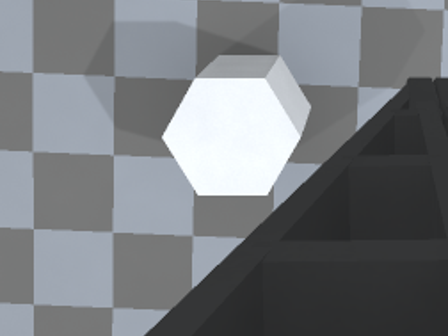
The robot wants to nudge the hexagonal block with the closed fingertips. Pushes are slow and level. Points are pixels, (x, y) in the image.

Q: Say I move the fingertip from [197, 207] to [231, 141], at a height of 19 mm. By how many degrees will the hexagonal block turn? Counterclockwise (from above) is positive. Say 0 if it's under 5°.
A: 0
